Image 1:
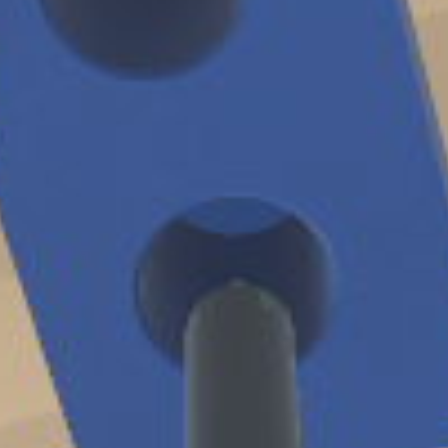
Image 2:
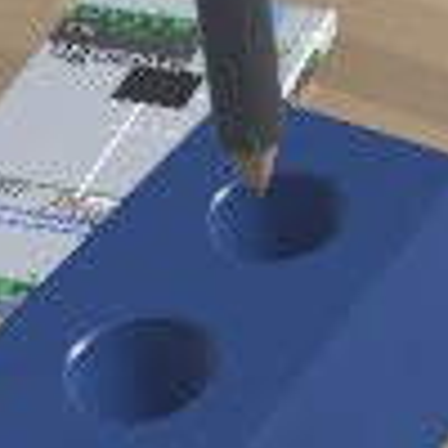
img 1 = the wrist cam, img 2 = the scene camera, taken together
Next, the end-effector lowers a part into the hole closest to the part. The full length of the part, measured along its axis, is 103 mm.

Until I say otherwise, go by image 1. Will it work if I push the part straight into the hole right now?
Yes. It's lined up and straight, so guide it straight in.
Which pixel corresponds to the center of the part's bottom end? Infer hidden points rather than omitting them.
(238, 284)
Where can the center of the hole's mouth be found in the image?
(236, 290)
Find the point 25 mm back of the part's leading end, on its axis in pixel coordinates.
(242, 420)
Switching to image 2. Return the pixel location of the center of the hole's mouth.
(276, 213)
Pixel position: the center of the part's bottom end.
(259, 197)
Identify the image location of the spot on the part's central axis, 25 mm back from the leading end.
(235, 18)
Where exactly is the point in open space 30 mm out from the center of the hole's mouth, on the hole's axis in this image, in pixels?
(249, 0)
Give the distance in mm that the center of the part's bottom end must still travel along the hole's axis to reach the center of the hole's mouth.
4 mm
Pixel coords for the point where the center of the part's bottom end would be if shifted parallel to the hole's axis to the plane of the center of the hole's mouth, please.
(262, 222)
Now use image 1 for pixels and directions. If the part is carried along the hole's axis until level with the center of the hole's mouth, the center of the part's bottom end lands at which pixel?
(237, 265)
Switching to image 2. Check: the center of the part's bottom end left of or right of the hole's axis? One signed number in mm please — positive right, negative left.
-2
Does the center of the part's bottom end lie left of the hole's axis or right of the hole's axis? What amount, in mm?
left, 2 mm
